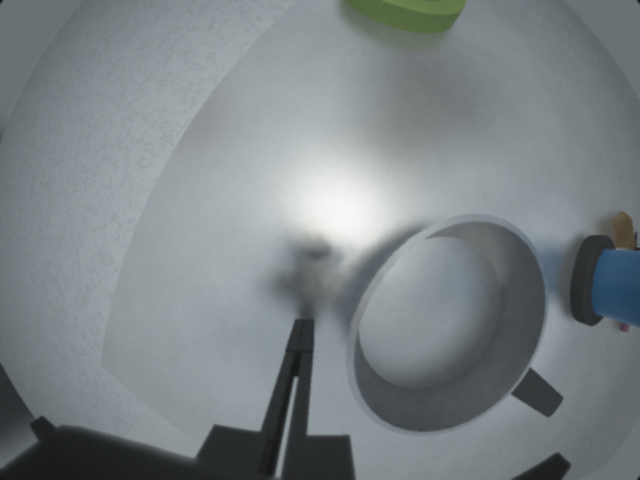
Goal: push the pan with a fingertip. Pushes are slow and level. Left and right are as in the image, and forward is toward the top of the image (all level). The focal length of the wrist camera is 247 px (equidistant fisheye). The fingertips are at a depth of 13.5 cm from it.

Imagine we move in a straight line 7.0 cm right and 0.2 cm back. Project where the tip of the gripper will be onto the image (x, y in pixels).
[420, 329]

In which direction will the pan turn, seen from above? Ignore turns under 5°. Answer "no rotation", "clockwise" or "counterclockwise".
no rotation

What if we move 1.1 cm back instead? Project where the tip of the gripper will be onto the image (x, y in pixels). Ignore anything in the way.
[305, 346]
